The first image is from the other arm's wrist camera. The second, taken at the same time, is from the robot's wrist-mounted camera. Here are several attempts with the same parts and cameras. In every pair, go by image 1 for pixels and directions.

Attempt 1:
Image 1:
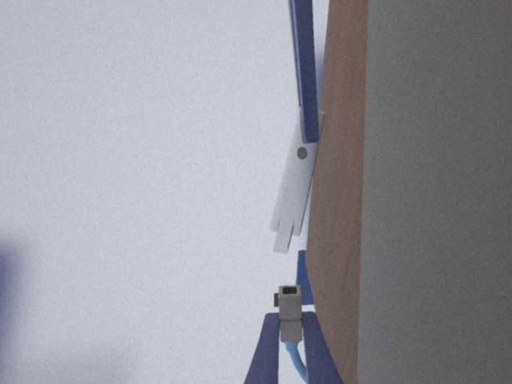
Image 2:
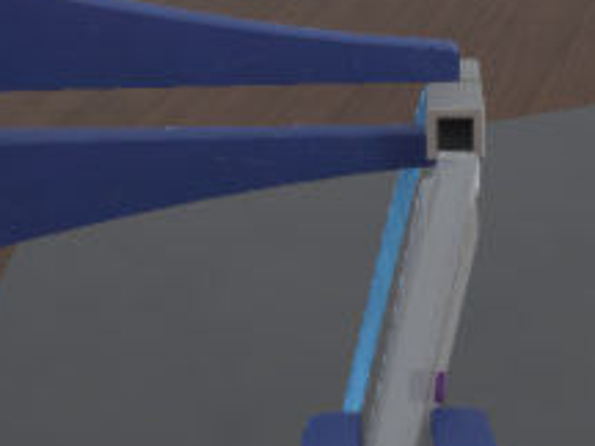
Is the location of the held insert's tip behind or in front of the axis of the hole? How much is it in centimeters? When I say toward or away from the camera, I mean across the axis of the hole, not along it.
0.0 cm
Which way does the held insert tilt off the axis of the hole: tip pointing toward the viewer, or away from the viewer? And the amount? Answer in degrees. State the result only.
11° away
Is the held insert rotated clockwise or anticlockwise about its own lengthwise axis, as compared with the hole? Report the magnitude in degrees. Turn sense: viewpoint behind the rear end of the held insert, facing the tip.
0°
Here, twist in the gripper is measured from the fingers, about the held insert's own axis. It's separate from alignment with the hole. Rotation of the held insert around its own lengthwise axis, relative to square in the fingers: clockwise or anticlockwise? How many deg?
2° anticlockwise
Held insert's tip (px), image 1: [280, 249]

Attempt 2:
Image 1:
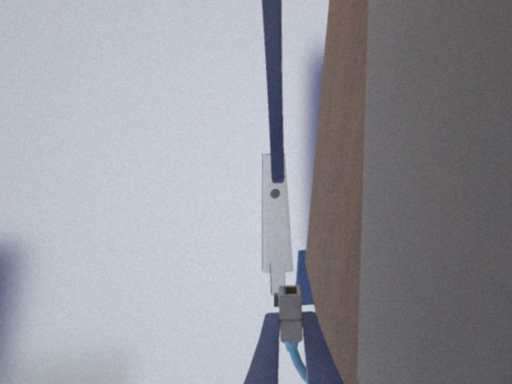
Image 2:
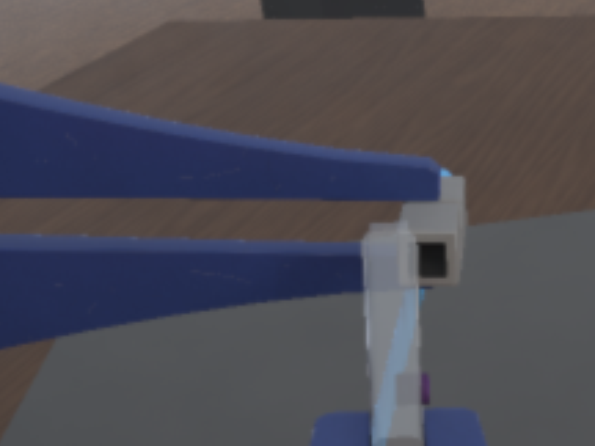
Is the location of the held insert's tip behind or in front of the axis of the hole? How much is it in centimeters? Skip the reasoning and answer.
0.6 cm in front
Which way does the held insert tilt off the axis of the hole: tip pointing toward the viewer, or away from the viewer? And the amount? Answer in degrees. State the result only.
8° toward
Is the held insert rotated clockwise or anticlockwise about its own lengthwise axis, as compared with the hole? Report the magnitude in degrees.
1° clockwise
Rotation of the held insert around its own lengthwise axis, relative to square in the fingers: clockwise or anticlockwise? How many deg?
0°
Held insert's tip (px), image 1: [278, 292]

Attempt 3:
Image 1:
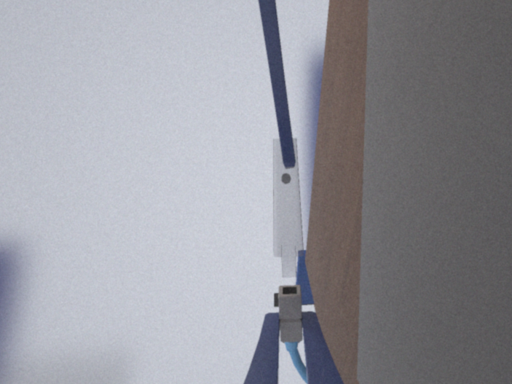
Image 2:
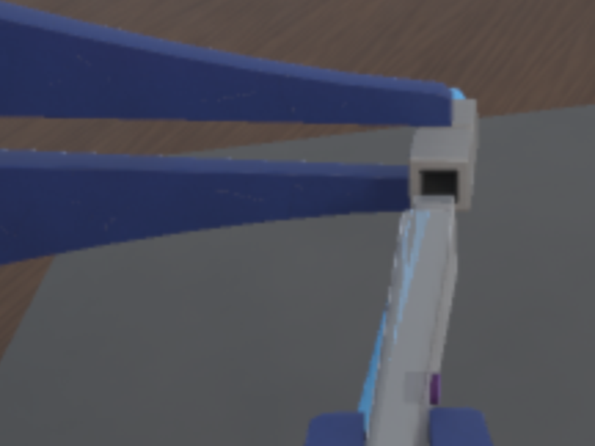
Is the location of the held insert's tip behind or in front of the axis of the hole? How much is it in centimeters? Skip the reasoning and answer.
0.0 cm
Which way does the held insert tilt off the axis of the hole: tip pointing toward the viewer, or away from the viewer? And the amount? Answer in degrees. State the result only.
0°
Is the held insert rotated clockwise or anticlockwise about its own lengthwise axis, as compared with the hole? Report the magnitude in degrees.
0°
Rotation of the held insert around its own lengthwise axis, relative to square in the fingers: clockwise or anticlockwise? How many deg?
0°
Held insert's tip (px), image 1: [289, 274]

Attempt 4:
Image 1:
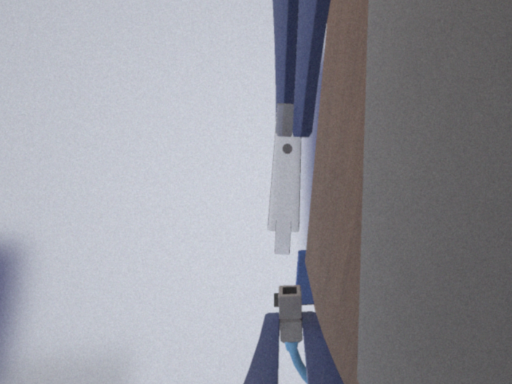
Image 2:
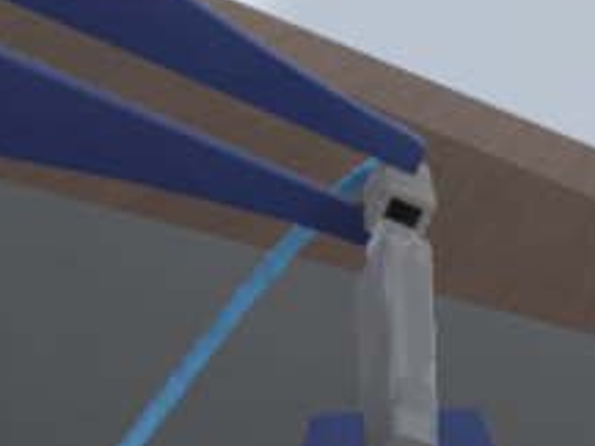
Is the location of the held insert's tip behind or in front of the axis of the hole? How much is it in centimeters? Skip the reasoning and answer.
0.4 cm in front
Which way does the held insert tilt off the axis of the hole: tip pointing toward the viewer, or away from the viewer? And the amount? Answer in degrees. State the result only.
2° toward
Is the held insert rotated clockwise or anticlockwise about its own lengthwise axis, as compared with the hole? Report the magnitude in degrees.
1° clockwise
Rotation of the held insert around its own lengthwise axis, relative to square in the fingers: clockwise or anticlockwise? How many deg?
27° clockwise
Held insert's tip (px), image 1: [282, 252]

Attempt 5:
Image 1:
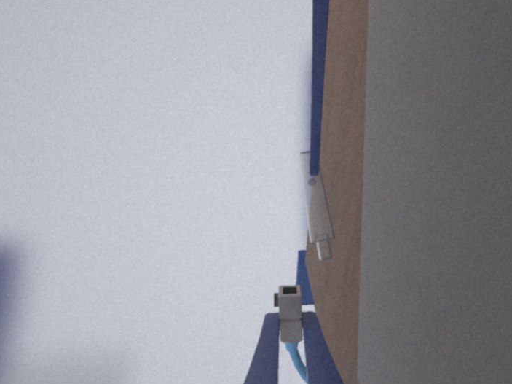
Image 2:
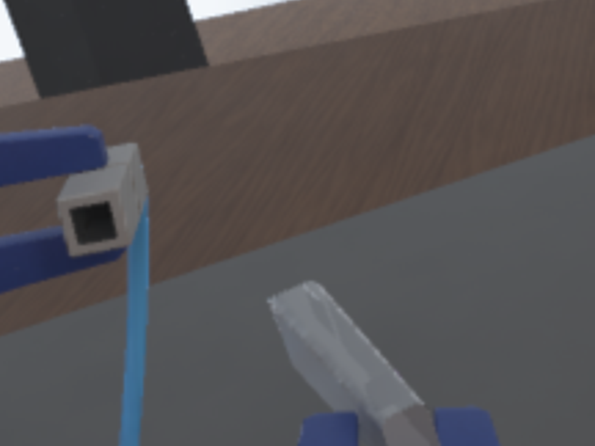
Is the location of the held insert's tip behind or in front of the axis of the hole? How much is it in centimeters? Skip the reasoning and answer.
2.9 cm behind
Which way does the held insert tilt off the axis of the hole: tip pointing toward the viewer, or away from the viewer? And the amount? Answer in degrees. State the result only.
15° toward
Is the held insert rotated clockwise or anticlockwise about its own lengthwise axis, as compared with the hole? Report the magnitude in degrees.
7° anticlockwise
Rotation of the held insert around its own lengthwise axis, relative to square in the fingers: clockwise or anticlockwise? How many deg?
17° anticlockwise
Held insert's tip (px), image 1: [325, 258]

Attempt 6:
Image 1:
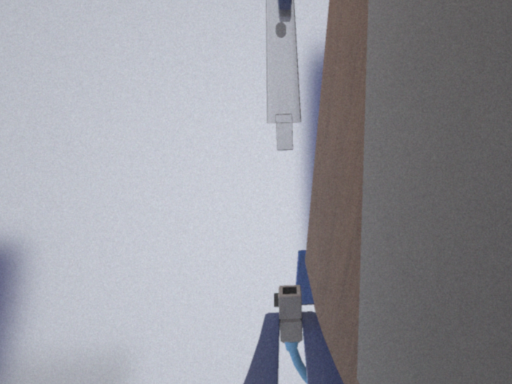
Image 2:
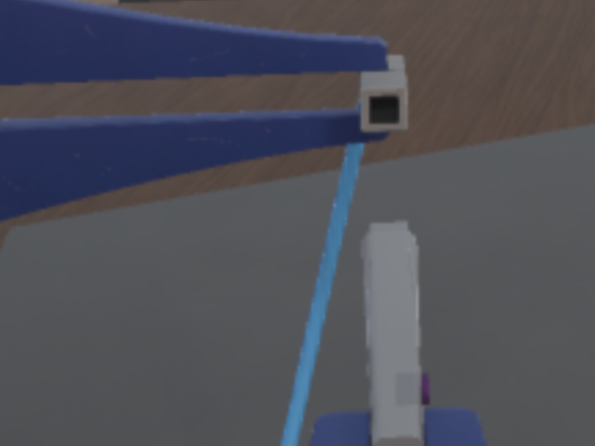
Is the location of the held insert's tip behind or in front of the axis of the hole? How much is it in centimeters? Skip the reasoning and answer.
0.0 cm
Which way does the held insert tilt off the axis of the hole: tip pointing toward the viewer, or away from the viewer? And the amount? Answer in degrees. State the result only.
0°
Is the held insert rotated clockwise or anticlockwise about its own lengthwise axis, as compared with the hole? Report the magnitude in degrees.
0°
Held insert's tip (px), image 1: [285, 149]
